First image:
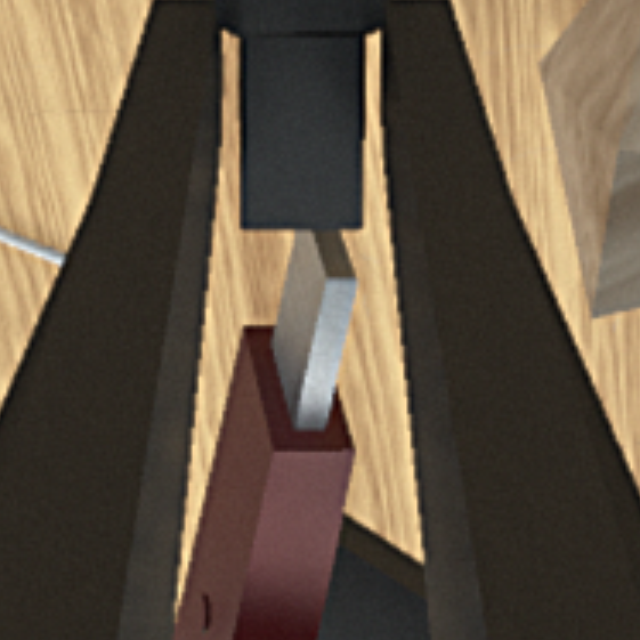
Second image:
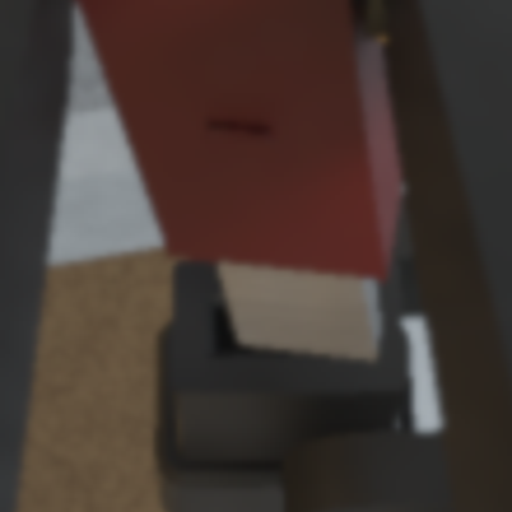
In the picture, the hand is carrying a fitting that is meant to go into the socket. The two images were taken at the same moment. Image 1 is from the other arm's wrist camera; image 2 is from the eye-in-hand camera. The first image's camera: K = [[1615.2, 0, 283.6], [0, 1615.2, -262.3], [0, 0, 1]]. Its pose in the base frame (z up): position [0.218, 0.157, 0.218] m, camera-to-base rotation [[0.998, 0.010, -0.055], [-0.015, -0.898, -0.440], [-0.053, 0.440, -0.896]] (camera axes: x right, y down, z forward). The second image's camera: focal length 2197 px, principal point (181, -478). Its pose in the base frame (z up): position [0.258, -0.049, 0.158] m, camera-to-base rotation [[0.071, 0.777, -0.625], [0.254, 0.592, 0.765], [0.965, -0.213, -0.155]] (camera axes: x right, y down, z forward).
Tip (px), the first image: (329, 239)
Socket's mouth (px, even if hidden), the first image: (299, 177)
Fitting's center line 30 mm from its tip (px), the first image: (256, 571)
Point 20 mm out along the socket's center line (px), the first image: (299, 437)
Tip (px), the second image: (311, 335)
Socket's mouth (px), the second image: (287, 324)
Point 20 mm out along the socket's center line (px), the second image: (293, 196)
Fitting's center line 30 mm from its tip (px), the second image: (241, 32)
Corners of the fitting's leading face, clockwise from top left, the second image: (250, 311), (379, 326), (374, 360), (243, 344)
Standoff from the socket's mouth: 3.9 mm
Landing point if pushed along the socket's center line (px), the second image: (310, 357)
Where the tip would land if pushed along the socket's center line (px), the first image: (329, 186)

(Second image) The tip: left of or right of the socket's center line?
Right

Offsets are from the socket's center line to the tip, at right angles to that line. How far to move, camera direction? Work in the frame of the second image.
1.8 mm away from the camera.

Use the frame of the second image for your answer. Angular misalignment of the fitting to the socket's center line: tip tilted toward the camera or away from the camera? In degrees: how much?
Toward, 9°

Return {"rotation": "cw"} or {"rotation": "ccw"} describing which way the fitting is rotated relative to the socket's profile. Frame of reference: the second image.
{"rotation": "cw"}

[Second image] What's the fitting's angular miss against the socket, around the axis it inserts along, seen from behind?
11 degrees clockwise

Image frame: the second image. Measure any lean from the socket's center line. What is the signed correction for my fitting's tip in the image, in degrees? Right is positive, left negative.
-8°

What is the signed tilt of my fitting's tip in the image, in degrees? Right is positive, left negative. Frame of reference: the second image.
8°
